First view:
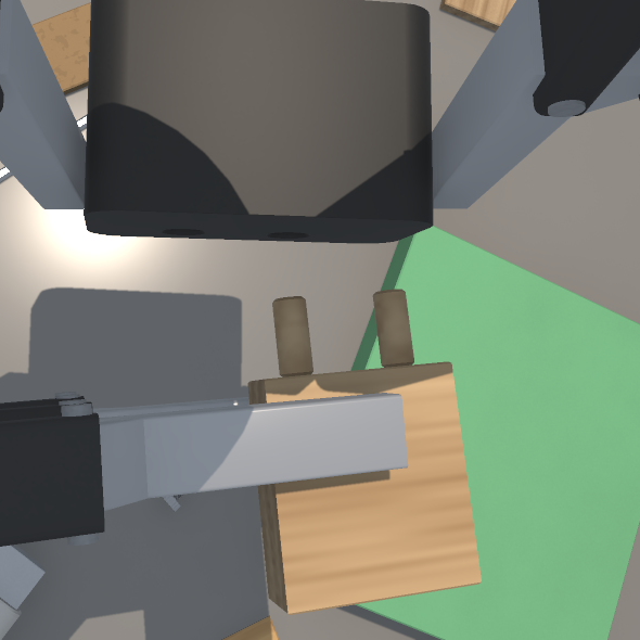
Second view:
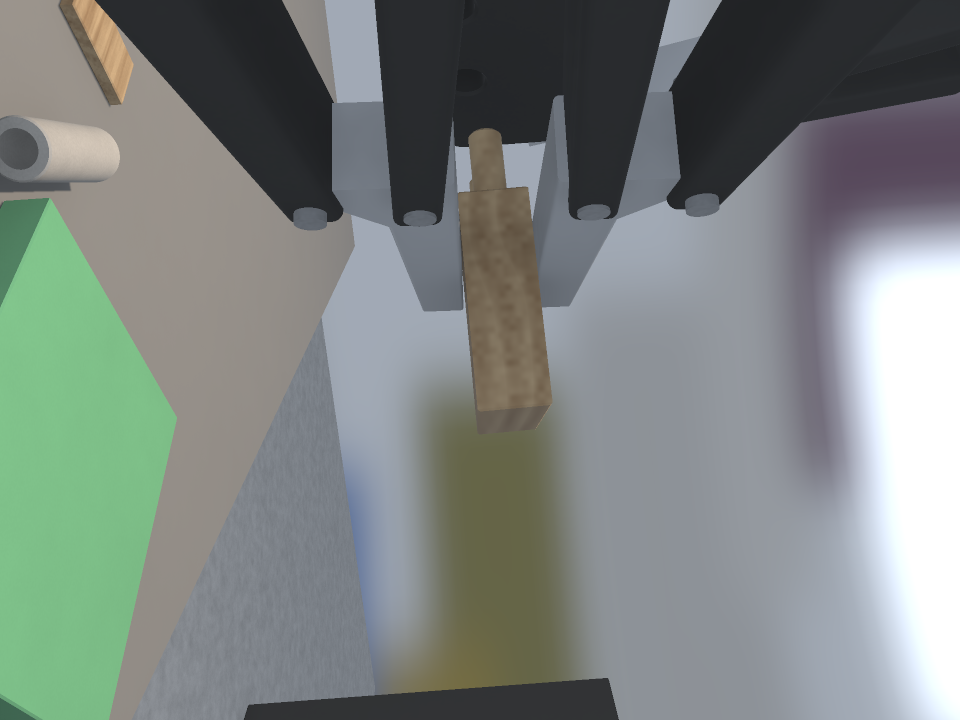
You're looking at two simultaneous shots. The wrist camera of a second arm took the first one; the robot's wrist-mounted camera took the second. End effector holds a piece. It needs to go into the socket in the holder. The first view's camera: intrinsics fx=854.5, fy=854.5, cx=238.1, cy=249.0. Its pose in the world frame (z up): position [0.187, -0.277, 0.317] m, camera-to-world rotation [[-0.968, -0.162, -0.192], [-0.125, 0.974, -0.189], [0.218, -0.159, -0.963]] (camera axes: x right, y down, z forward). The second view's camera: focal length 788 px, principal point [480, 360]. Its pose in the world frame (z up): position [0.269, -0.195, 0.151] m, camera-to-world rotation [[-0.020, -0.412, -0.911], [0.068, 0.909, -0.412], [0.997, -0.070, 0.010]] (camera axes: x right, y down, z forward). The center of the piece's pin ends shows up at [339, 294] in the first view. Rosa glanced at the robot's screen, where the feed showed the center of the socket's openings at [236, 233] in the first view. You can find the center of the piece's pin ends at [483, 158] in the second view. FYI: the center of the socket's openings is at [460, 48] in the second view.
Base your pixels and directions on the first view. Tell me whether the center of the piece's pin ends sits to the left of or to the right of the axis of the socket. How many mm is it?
20.6 mm right
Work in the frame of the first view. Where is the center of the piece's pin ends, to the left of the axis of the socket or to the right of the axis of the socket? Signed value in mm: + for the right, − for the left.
20.6
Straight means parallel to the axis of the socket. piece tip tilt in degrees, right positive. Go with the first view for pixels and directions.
-6
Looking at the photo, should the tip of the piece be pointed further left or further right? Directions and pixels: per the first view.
It should be pointed further right.
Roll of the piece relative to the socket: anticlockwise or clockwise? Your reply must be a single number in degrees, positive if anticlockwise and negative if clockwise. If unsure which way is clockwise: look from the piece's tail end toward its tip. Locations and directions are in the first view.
-5
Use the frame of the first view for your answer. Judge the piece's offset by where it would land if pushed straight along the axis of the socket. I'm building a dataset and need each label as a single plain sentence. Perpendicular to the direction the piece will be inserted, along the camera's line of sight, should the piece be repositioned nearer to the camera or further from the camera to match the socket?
It should be repositioned nearer to the camera.
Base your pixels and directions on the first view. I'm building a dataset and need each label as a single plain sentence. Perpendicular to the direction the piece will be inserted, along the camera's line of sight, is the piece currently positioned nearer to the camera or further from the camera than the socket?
It is positioned further from the camera.
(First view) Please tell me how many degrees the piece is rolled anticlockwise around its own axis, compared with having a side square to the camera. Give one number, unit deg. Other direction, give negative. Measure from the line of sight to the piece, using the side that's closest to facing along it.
-20
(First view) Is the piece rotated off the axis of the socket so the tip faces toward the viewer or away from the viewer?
Away
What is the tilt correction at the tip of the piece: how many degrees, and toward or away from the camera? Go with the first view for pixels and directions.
2° toward the camera
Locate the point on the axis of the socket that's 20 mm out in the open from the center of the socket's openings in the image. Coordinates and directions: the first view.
[235, 334]
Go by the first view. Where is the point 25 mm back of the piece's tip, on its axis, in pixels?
[354, 422]
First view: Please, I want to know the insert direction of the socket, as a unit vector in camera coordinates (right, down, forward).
[0.01, -0.99, 0.13]
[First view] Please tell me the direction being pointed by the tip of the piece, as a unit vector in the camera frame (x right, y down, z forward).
[-0.10, -0.98, 0.16]
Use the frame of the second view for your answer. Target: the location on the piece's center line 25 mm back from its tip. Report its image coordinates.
[495, 270]
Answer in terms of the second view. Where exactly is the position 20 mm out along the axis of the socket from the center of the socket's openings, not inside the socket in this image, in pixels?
[462, 138]
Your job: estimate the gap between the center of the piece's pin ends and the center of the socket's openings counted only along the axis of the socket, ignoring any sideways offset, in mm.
11.9
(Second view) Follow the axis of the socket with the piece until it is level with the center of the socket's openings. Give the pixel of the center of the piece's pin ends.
[482, 110]
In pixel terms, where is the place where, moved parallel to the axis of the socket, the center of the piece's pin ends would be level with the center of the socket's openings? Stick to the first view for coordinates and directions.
[339, 235]
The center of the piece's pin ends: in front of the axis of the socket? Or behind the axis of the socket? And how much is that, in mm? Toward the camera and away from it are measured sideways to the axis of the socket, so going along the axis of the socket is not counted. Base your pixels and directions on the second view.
20.3 mm behind
